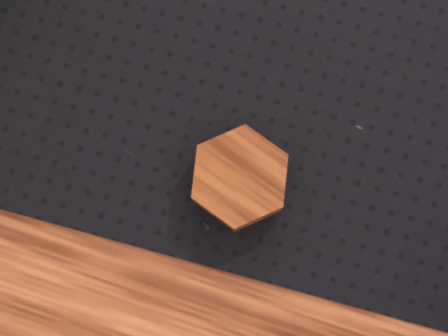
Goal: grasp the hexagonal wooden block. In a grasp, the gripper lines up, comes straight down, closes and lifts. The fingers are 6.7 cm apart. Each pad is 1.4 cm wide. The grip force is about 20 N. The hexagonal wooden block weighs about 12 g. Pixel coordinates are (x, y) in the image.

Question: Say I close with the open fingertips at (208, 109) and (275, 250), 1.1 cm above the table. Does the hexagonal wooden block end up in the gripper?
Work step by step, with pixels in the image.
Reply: Way in: clear.
The fingers overlap it by 0.4 cm from their tips.
Width at the pads: 3.8 cm
Once gripped, the pads press on it head-on.
Weight: about 12 g
Center of mass: (240, 178), 0.0 cm horizontally from the middle of where it's gripped
The pads can hold that.
Answer: Yes.
